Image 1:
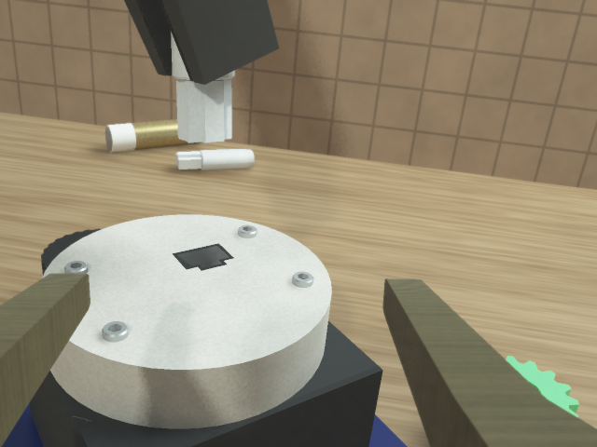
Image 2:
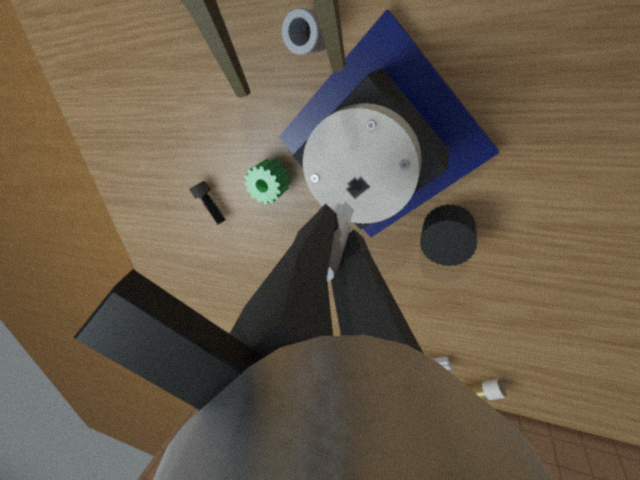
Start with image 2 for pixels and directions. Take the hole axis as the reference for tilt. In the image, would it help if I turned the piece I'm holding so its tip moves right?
Yes
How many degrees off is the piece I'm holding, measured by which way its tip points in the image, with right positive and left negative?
-5°
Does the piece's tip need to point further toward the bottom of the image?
Yes
